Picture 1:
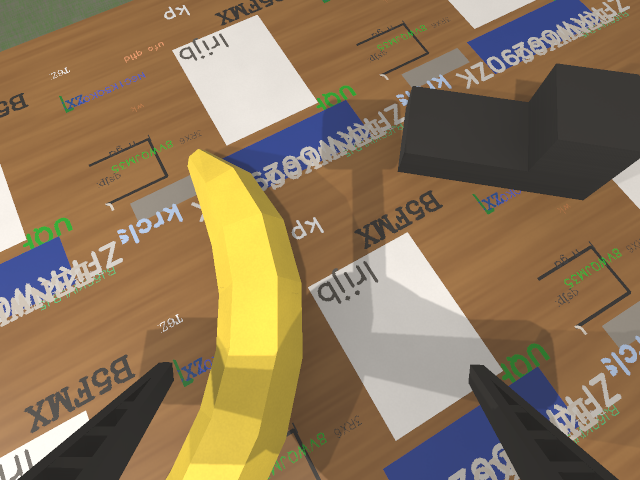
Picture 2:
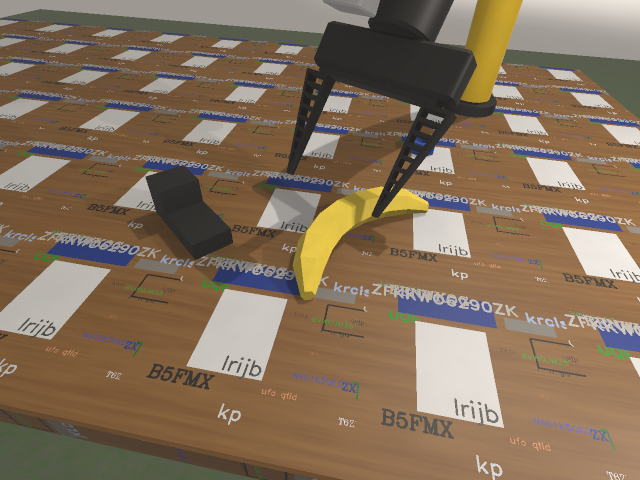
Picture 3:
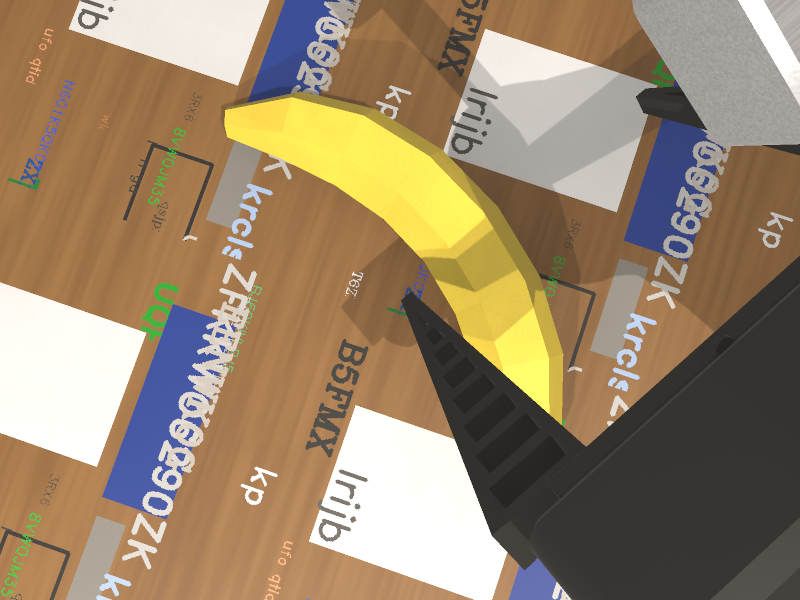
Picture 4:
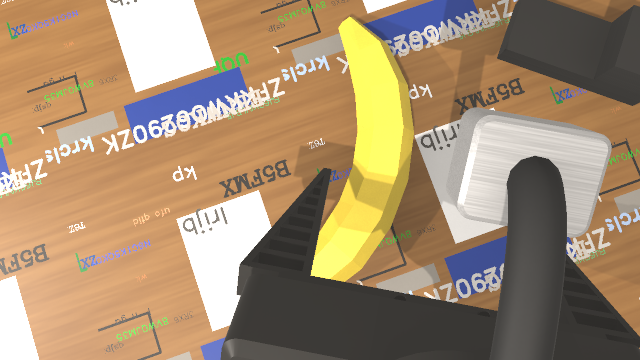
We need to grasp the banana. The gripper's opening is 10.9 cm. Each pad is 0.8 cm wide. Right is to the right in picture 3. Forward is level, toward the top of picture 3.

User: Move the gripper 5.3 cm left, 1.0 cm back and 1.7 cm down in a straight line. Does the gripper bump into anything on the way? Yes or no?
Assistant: No
